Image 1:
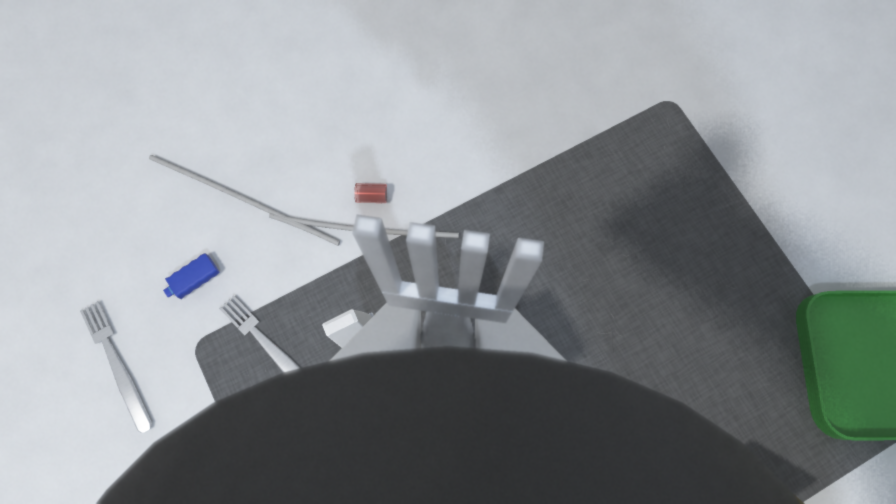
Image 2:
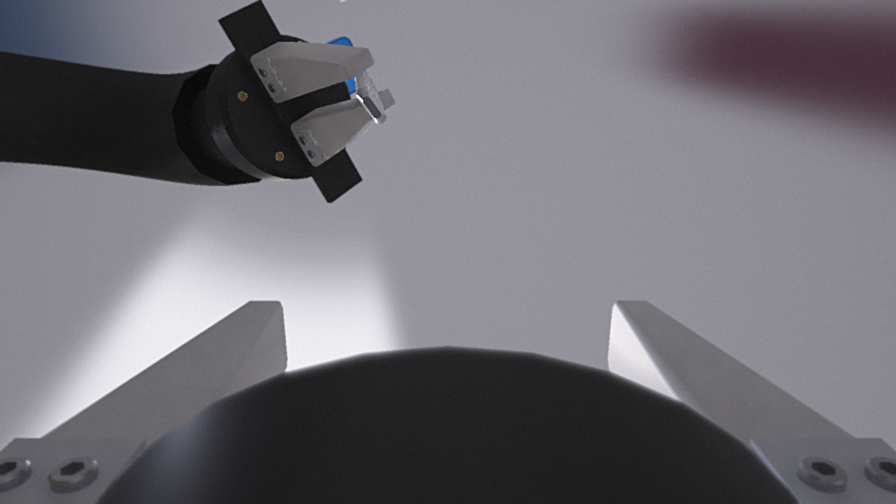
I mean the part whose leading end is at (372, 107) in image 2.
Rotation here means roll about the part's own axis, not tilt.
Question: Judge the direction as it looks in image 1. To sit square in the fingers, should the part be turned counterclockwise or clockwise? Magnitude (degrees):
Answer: Counterclockwise, 9°

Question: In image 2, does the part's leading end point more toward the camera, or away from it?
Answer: Toward
